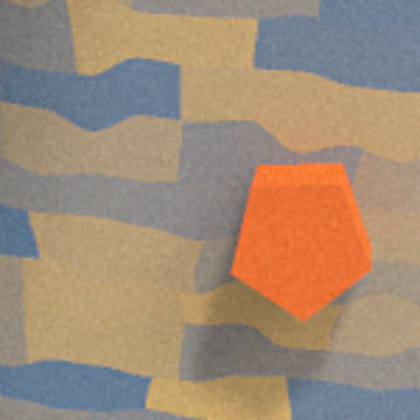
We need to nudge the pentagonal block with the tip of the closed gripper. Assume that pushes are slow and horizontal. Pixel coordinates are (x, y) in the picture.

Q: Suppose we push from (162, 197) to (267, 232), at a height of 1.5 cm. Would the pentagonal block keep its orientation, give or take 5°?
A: Yes
